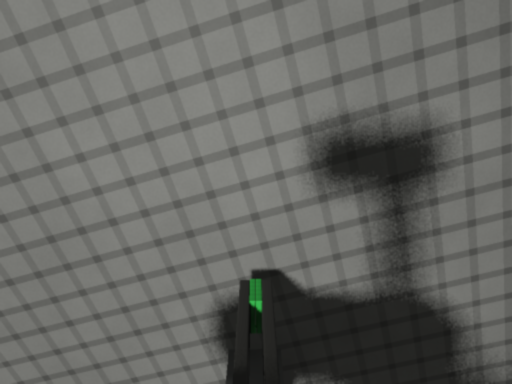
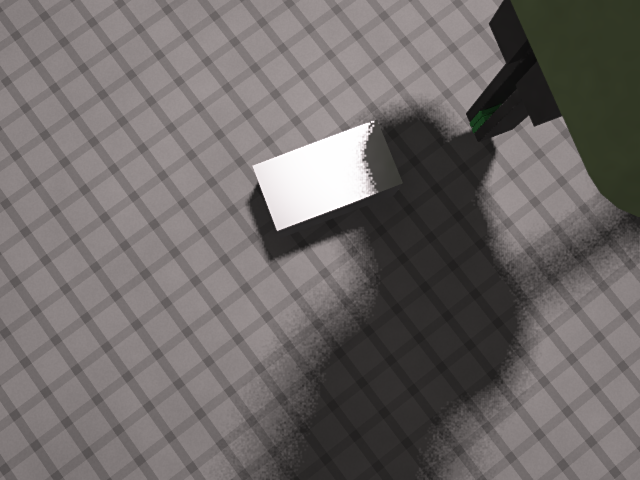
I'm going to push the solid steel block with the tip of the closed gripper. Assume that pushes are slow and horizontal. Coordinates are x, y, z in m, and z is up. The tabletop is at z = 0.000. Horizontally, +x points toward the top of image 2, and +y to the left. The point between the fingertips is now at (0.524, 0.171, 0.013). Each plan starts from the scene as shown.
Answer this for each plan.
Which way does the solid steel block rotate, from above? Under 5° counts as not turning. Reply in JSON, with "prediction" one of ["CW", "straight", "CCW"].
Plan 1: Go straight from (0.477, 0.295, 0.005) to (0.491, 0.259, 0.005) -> {"prediction": "straight"}
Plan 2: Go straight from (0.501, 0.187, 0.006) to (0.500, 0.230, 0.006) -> {"prediction": "straight"}
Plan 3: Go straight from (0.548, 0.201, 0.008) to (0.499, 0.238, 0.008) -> {"prediction": "CW"}
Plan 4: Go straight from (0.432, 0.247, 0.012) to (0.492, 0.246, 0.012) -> {"prediction": "CW"}
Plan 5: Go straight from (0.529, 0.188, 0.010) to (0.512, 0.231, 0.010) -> {"prediction": "CCW"}
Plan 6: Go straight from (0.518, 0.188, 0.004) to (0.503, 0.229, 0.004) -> {"prediction": "straight"}
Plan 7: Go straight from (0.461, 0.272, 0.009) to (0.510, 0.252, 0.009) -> {"prediction": "CW"}
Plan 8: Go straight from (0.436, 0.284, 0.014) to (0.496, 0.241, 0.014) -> {"prediction": "CW"}
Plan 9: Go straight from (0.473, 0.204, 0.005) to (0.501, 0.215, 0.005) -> {"prediction": "CCW"}
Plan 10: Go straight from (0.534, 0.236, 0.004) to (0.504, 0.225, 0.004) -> {"prediction": "CW"}
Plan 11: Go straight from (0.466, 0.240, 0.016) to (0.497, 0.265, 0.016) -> {"prediction": "CW"}
